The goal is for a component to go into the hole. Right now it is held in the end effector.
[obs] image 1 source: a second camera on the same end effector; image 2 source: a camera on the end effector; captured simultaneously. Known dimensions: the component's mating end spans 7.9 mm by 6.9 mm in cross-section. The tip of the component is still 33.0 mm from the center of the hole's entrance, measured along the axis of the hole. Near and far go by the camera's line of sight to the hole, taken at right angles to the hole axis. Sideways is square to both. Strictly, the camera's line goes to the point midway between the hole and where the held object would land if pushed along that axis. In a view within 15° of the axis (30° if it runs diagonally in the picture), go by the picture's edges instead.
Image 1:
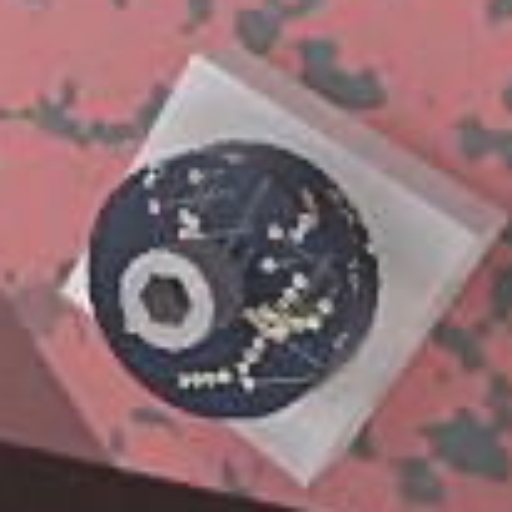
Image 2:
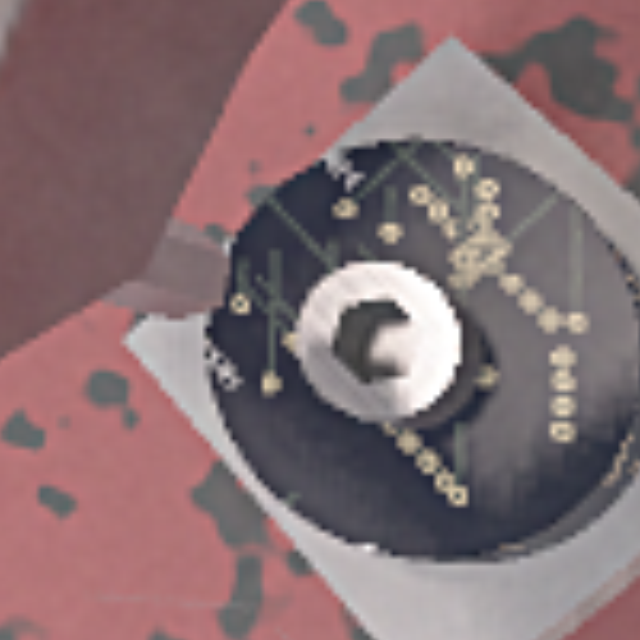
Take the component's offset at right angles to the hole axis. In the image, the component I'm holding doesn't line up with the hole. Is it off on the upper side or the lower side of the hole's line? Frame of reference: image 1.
upper
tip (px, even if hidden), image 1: (41, 305)
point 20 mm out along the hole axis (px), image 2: (316, 311)
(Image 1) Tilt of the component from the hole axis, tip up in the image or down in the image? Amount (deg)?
Hard to tell from this view: probably between 25° up and 17° down. A closer look or another angle would help.
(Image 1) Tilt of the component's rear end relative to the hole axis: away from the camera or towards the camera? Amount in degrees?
Unclear from this view: probably between 13° towards and 29° away. A closer look or another angle would help.
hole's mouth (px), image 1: (165, 300)
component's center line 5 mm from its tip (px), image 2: (166, 267)
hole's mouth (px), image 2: (376, 339)
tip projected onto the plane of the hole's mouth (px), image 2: (303, 325)
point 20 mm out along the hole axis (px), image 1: (97, 333)
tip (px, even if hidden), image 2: (189, 274)
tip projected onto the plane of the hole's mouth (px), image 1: (160, 254)
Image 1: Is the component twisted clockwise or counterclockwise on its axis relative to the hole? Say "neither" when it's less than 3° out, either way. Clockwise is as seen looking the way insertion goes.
counterclockwise
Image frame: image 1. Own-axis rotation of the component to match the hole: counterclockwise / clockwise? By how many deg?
6° clockwise
